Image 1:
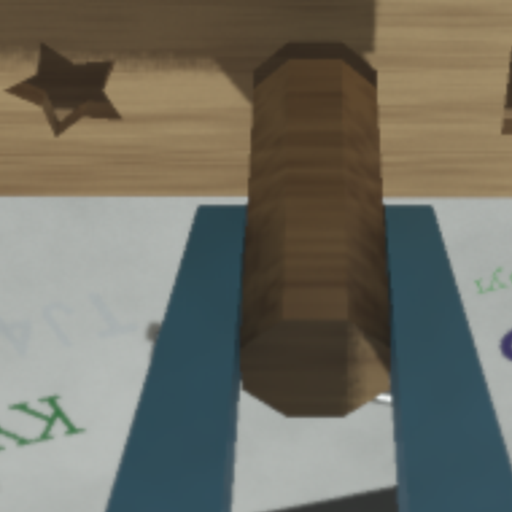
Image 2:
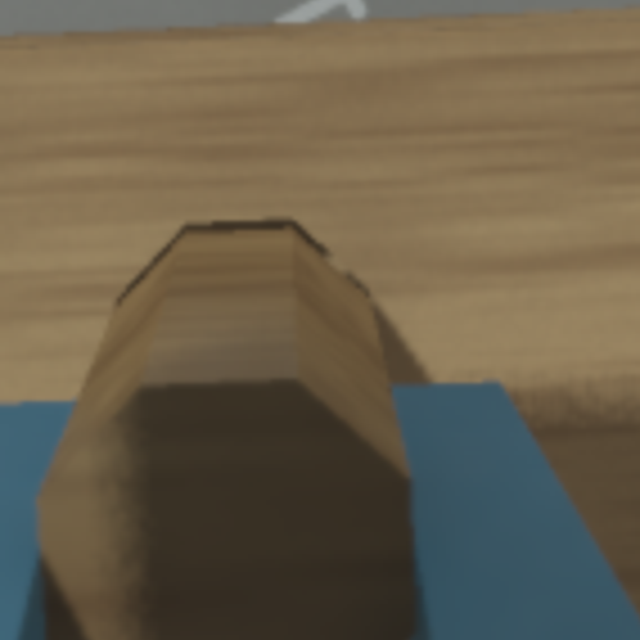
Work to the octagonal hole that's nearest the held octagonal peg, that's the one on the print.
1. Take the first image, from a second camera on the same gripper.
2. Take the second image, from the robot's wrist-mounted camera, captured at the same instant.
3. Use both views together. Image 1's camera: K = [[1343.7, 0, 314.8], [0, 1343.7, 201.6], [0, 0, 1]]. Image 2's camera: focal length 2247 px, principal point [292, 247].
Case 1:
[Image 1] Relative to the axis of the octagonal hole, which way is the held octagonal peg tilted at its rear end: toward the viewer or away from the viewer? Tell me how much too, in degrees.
0°
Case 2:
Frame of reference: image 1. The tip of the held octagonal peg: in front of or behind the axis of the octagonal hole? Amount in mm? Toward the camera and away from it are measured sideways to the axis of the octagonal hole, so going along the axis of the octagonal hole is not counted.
0.0 mm
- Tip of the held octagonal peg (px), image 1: [315, 108]
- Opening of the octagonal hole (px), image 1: [315, 91]
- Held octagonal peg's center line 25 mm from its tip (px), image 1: [315, 225]
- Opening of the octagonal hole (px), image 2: [245, 346]
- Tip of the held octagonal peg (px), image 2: [244, 357]
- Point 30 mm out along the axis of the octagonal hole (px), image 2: [238, 444]
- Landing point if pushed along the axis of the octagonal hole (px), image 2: [245, 346]
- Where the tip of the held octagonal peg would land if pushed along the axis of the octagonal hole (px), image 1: [315, 91]
